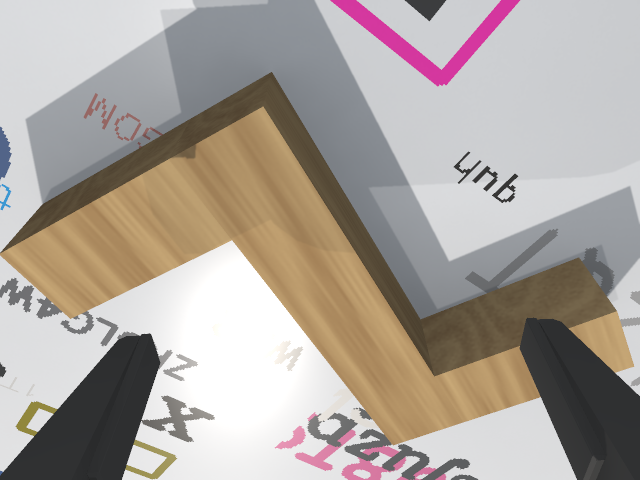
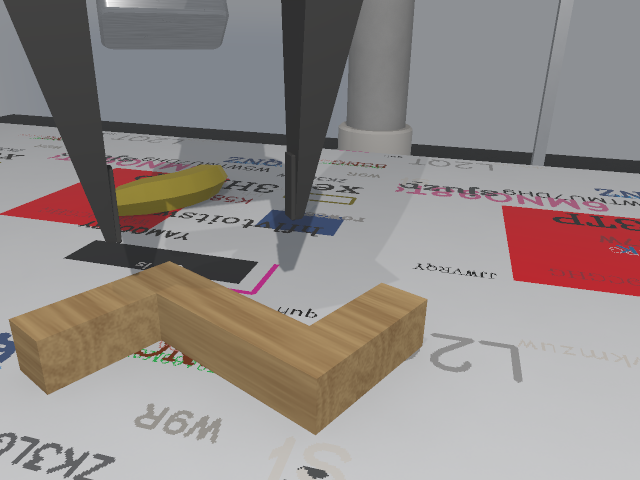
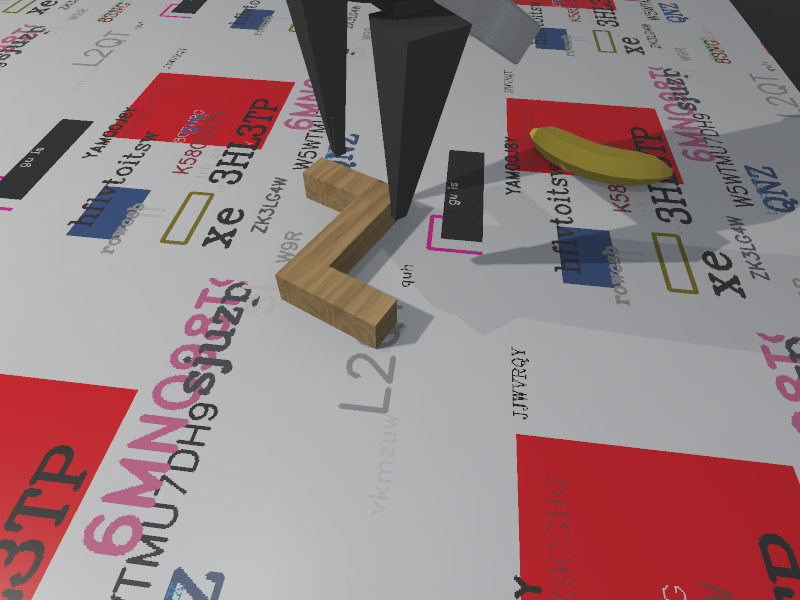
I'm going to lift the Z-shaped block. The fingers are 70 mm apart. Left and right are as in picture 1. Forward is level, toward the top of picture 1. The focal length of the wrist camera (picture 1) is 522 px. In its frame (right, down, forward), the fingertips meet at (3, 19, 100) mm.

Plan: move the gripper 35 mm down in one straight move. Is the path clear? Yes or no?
No

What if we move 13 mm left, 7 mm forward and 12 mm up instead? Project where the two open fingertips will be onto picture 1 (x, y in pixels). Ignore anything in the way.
(55, 373) and (478, 356)

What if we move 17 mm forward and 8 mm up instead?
(126, 306) and (560, 287)

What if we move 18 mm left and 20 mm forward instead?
(29, 262) and (440, 243)
